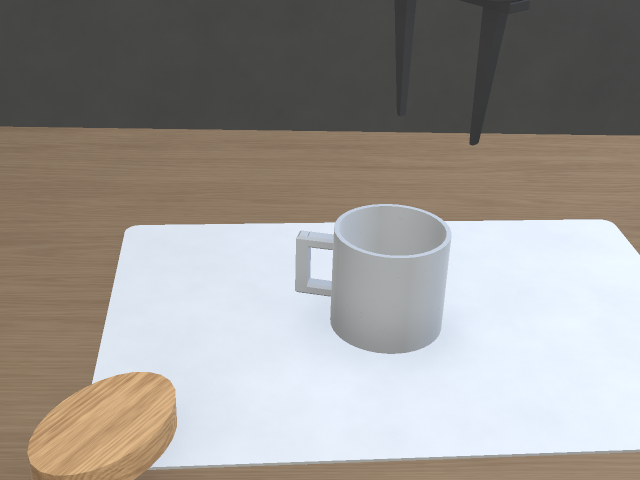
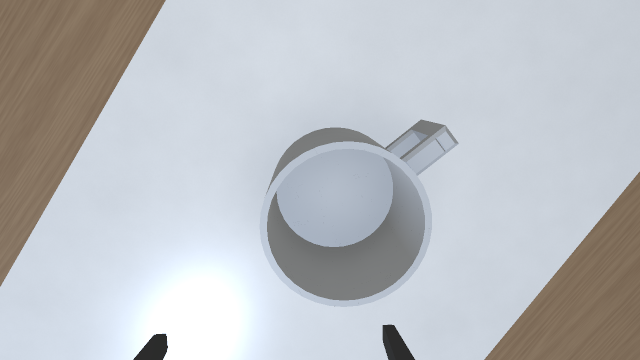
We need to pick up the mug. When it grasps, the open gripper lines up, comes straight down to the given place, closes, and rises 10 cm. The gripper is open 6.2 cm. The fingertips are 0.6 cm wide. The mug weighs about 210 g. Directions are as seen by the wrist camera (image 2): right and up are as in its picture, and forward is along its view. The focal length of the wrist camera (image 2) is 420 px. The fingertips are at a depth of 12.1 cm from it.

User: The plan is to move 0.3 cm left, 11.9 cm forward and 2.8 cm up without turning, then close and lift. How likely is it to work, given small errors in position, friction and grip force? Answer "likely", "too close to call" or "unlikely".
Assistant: likely
